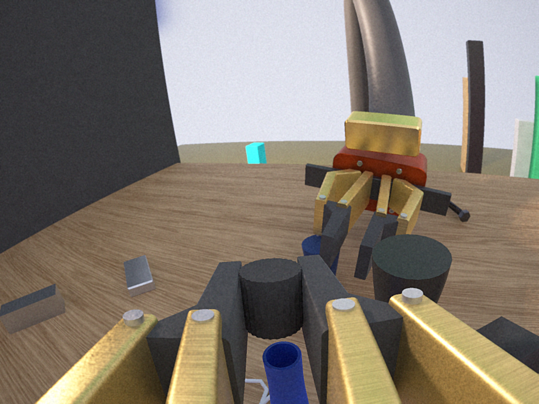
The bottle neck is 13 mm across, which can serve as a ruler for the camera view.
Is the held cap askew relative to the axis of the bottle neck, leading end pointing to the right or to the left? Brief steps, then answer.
Leading end at (274,323)
10 mm back along its center line: (272,294)
If it were straight, that would be at (270,298)
The difference has a component of 2.3 px to the right
At about 3.49 px/mm, that's 2.3 / 3.49 = 0.7 mm
Its tail end leans asin(0.7 / 10) = 4° that way, so its leading end points to the left
So: left
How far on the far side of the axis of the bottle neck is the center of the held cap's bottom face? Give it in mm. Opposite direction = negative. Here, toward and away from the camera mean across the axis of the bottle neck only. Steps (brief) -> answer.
Leading end at (274,323), bottle neck at (281,355)
Gap along the axis ≈ 14.3 mm
Pushed straight on, it lands at (279,352)
Its miss has a component of 3.2 px further from the camera
Scale that way ≈ 2.25 px/mm
Offset = 3.2 / 2.25 = 1.4 mm
So: 1.4
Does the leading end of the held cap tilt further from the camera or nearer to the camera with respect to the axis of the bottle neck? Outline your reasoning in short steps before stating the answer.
If it were straight, the held cap would be seen about 45° from end-on
It's seen about 57° from end-on
Its tail end leans 57 - 45 = 12° further from the camera, so its leading end points nearer to the camera
So: nearer
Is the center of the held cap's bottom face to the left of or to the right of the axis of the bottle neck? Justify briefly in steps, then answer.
Leading end at (274,323), bottle neck at (281,355)
Gap along the axis ≈ 14.3 mm
Pushed straight on, it lands at (279,352)
Its miss has a component of 2.3 px to the left
Scale that way ≈ 3.04 px/mm
Offset = 2.3 / 3.04 = 0.8 mm
So: left
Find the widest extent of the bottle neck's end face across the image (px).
39 px
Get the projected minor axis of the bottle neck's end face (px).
29 px
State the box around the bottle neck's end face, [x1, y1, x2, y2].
[262, 340, 301, 370]
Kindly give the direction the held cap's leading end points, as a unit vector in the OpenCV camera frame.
[0.07, 0.98, 0.17]
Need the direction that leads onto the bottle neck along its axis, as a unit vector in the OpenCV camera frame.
[0.12, 0.92, 0.38]
